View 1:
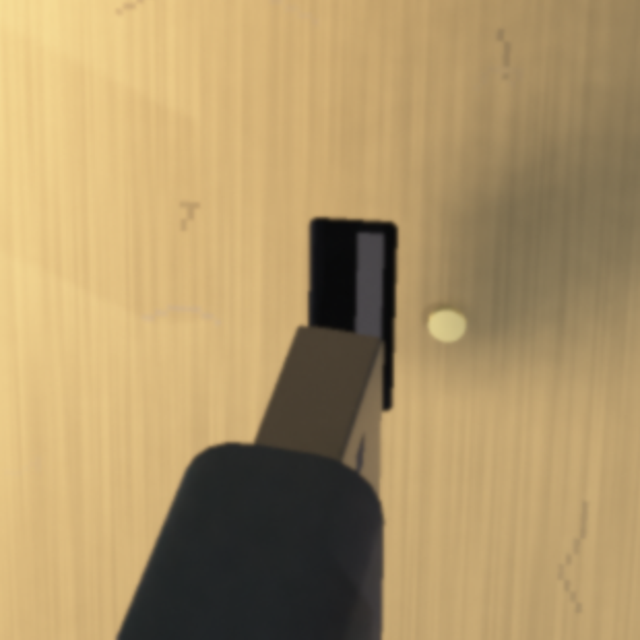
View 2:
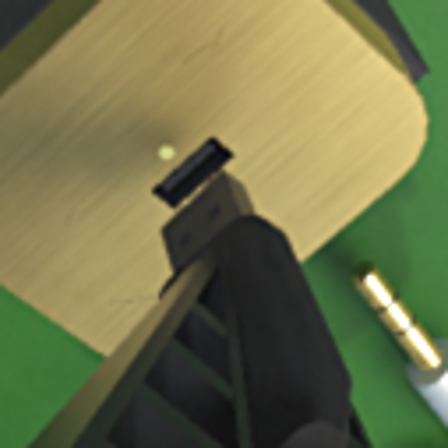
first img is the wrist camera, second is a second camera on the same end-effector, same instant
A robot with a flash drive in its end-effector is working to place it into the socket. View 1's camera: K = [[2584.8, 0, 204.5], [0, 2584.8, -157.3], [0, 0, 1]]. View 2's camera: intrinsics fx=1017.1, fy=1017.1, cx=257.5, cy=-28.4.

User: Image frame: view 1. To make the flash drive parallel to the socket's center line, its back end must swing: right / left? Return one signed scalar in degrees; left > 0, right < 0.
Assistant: -8
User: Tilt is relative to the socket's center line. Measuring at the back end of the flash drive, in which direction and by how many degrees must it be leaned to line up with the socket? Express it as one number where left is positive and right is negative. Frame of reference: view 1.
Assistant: -8°
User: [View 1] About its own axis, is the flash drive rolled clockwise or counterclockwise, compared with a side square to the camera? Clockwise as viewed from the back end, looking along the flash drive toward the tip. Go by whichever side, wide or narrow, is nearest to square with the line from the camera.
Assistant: counterclockwise
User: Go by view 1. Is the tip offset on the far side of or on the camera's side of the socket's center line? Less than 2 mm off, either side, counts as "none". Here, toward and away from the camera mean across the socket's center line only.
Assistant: none
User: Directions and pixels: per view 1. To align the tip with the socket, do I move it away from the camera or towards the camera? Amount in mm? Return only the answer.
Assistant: towards, 0.8 mm
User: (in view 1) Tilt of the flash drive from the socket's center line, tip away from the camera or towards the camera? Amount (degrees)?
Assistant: towards, 5°
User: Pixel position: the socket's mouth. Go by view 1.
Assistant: x=351, y=315
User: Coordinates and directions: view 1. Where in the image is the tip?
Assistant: x=339, y=421
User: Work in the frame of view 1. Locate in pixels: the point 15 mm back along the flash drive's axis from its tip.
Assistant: x=270, y=622
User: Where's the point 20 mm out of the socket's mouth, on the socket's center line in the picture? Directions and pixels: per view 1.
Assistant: x=322, y=547
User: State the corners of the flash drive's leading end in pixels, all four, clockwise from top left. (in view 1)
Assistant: x=297, y=321, x=383, y=334, x=380, y=518, x=297, y=504
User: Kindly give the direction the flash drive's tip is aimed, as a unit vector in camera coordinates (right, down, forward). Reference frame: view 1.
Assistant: [0.26, -0.44, 0.86]
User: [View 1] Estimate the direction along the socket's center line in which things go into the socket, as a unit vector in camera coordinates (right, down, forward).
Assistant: [0.12, -0.39, 0.91]
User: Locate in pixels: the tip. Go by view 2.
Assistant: x=201, y=206
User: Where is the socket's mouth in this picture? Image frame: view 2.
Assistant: x=193, y=173
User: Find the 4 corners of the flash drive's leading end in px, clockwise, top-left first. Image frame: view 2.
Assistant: x=158, y=228, x=222, y=167, x=245, y=184, x=181, y=244
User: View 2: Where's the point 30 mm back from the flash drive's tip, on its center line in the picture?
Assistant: x=263, y=380
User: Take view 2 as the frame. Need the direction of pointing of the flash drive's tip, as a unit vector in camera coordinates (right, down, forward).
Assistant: [-0.27, -0.42, 0.87]
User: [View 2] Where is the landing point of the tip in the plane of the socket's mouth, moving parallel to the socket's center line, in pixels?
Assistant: x=197, y=169
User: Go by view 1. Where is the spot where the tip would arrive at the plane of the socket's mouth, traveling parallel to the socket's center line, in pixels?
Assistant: x=351, y=328
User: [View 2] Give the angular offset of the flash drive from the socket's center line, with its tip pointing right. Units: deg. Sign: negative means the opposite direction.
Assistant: -8
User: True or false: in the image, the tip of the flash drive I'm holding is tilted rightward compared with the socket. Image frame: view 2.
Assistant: False
